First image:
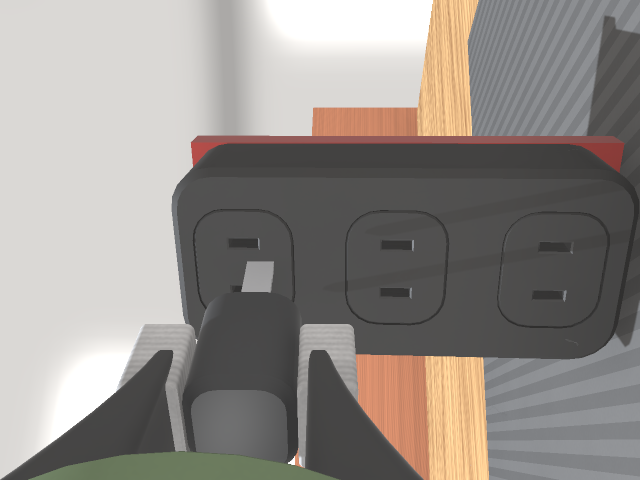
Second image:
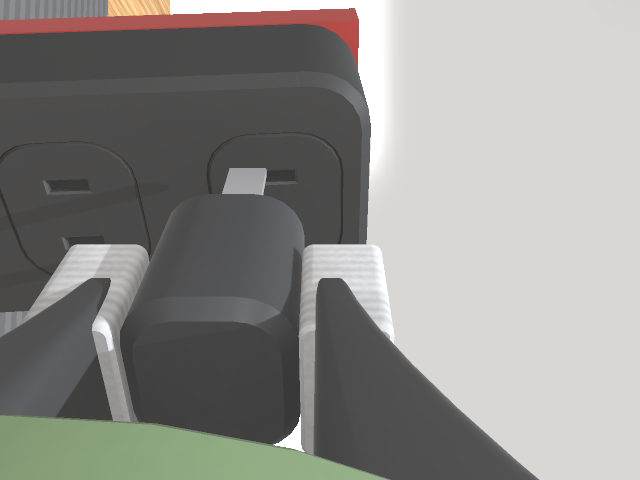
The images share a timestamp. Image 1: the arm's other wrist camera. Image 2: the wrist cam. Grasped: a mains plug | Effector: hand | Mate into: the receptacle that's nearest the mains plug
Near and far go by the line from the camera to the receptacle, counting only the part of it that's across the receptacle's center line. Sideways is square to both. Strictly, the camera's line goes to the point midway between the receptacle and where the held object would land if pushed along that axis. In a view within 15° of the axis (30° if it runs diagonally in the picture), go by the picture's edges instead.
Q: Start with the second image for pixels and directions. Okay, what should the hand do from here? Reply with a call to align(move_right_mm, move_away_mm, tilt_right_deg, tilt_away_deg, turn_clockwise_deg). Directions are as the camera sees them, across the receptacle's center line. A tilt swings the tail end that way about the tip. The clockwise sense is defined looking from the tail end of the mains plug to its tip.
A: align(4.9, 2.8, 4, 7, -1)
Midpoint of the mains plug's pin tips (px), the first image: (262, 285)
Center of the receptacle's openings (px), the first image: (244, 267)
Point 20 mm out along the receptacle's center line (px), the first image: (228, 307)
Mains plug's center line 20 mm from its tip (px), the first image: (254, 337)
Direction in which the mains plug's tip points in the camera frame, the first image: [0.00, -0.49, 0.87]
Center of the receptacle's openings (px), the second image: (277, 206)
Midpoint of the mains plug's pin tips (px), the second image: (250, 203)
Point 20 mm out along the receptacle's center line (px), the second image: (278, 276)
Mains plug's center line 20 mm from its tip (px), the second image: (237, 264)
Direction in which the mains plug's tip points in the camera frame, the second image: [0.00, -0.51, 0.86]
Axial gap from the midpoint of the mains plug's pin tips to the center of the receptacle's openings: 3 mm
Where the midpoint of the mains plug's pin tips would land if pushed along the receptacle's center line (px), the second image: (250, 193)
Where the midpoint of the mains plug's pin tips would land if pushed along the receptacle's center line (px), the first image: (264, 279)
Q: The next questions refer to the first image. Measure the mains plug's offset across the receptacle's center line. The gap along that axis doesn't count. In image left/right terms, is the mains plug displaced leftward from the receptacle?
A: No
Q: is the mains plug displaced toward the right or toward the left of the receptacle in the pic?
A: toward the right
